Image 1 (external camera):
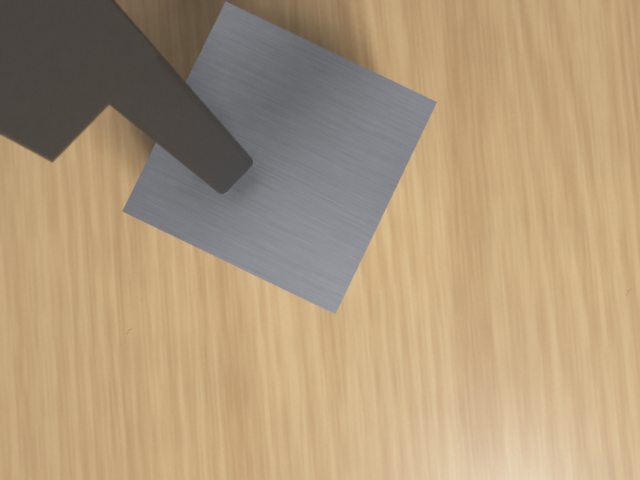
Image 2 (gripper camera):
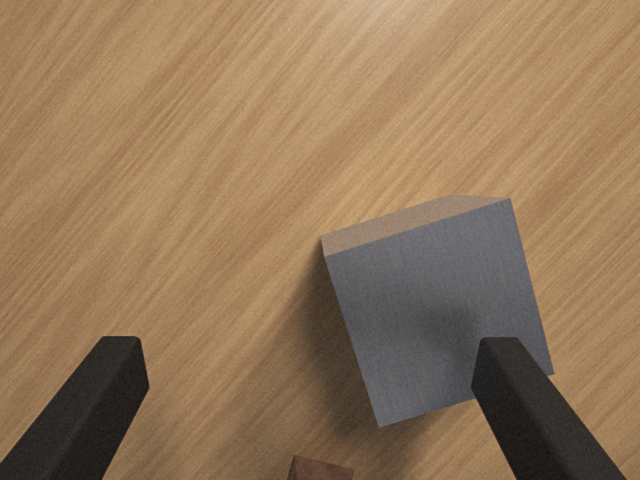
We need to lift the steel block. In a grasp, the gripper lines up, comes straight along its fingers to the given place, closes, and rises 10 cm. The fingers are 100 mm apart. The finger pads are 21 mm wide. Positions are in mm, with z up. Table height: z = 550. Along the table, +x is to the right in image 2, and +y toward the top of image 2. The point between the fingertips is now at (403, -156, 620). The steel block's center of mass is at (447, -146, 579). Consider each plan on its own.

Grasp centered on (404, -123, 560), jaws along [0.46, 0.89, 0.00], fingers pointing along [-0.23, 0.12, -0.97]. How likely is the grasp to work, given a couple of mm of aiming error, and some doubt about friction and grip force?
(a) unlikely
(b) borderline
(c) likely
a

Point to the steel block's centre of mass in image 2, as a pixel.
(419, 294)

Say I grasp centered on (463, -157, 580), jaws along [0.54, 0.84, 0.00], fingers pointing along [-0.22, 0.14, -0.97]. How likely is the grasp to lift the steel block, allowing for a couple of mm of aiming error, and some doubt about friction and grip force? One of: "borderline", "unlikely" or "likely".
unlikely

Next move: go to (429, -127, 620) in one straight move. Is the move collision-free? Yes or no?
Yes
